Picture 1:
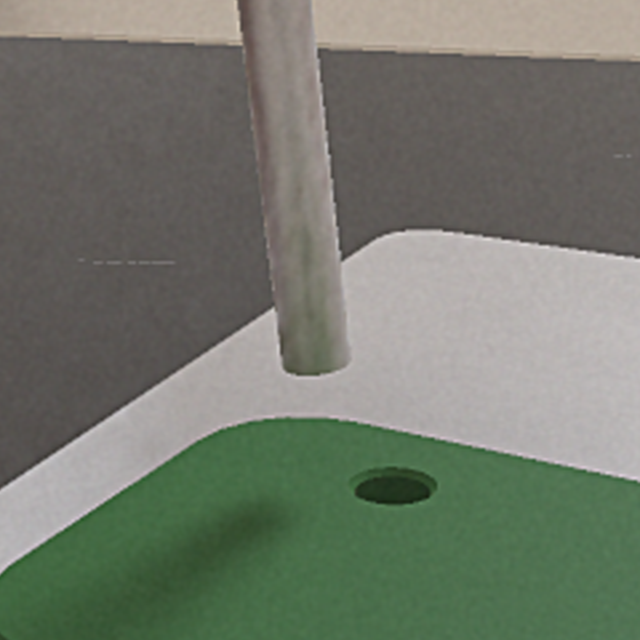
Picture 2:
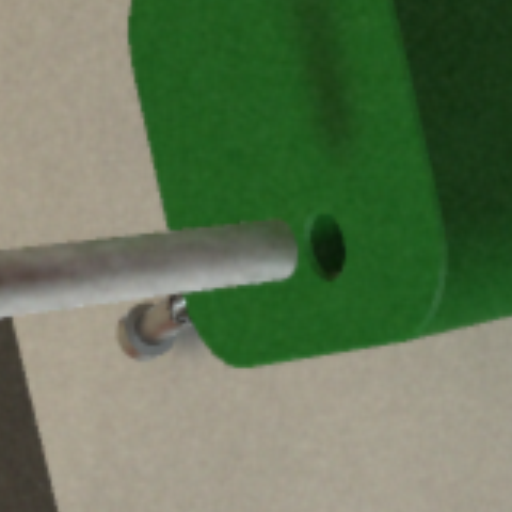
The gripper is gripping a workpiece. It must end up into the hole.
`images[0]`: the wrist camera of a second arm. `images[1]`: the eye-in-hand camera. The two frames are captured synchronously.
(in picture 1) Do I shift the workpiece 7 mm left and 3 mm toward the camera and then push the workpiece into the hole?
Not yet. That move goes the wrong way. Swing the workpiece's rear end 6 degrees right, pivoting on its leading end. Move the workpiece 7 mm right and 3 mm toward the camera. Then slide it straight in.
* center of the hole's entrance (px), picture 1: [392, 485]
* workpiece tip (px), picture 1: [316, 362]
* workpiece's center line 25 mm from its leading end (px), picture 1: [284, 85]
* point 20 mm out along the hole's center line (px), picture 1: [396, 269]
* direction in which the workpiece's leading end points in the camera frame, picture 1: [0.10, 0.94, 0.33]
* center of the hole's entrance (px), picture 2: [323, 245]
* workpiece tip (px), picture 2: [278, 249]
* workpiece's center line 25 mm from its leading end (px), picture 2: [63, 275]
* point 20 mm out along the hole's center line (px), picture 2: [161, 277]
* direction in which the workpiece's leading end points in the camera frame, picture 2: [0.85, -0.11, 0.52]
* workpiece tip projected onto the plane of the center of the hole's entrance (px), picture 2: [361, 232]
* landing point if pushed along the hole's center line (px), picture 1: [316, 469]
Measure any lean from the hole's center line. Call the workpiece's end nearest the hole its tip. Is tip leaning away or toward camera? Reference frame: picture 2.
away
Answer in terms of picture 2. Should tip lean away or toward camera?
toward
